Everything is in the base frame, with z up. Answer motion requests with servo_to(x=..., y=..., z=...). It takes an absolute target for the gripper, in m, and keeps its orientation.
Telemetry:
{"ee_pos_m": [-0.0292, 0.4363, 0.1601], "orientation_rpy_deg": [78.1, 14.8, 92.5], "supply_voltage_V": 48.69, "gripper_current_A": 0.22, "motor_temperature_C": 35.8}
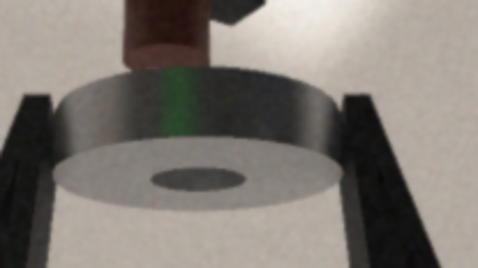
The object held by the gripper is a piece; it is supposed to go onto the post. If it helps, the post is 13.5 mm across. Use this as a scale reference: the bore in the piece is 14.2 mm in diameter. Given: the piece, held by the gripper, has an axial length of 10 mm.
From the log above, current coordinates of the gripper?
[-0.0292, 0.4363, 0.1601]
